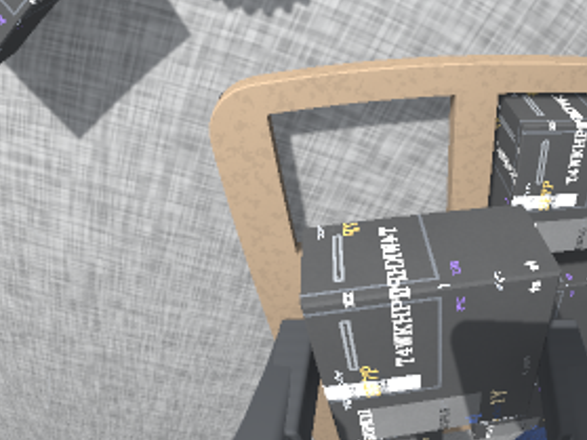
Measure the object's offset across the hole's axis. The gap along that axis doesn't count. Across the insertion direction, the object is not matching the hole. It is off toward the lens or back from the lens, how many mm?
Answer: Back from the lens, 5.0 mm.
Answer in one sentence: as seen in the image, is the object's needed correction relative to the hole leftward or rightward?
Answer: Its needed correction is leftward.
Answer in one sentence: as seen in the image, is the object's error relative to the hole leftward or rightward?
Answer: Its error is rightward.
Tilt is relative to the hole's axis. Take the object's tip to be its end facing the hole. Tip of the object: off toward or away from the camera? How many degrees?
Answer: Away, 3.7°
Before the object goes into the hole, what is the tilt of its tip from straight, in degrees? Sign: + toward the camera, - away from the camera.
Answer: -3.7°
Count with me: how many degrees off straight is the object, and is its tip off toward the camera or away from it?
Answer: 3.7 degrees, away from the camera.
